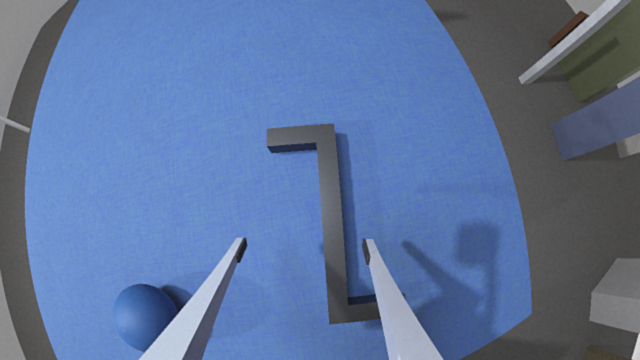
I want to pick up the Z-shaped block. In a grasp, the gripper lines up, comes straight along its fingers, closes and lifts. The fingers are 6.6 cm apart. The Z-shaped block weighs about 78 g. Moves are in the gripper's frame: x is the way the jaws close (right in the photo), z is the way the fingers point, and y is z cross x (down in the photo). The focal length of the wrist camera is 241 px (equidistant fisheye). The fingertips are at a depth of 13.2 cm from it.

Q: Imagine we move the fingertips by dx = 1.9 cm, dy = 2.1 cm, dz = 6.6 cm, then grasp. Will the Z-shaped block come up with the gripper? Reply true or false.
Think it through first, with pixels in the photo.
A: Open fingertips: (292, 217) and (370, 217)
Their height above the table: 0.7 cm
Way in: clear.
The fingers overlap it by 1.8 cm from their tips.
Width at the pads: 1.6 cm
Once gripped, the pads press on it head-on.
Weight: about 78 g
Center of mass: (331, 224)
The pads can hold that.
Answer: true
